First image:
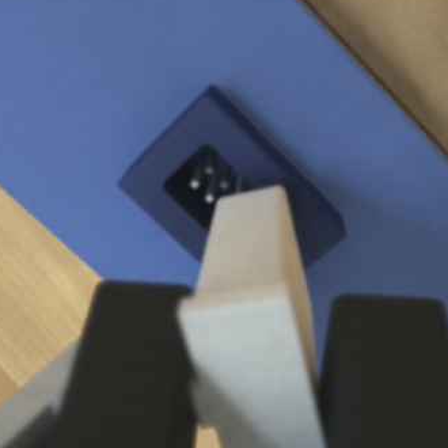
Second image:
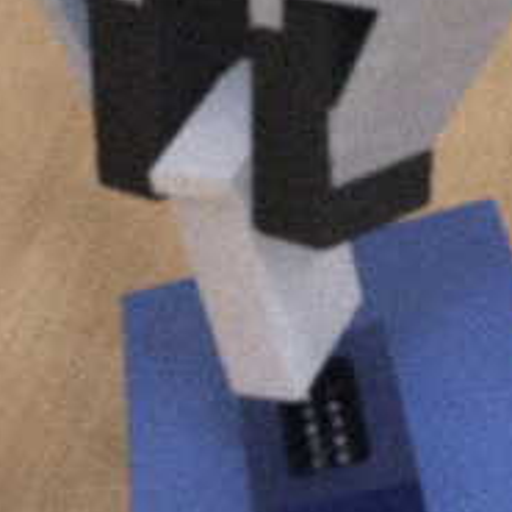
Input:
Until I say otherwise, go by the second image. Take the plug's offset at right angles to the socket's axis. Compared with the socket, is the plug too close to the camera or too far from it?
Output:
Too far
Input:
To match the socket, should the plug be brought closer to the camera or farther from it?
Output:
Closer
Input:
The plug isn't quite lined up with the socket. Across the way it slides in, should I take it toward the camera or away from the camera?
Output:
toward
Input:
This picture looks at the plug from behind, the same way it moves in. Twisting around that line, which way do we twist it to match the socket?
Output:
Counterclockwise.
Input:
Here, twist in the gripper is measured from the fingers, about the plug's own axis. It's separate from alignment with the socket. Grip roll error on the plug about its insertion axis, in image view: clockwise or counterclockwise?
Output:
counterclockwise
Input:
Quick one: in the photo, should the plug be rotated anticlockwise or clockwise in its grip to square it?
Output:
It should be rotated clockwise in its grip.
